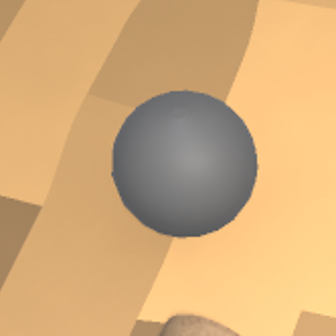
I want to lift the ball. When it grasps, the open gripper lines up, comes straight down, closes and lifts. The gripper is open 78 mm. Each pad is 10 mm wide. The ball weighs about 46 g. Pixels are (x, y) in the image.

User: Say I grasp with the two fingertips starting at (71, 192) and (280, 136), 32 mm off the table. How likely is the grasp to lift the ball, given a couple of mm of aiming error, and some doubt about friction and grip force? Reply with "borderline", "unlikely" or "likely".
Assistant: likely
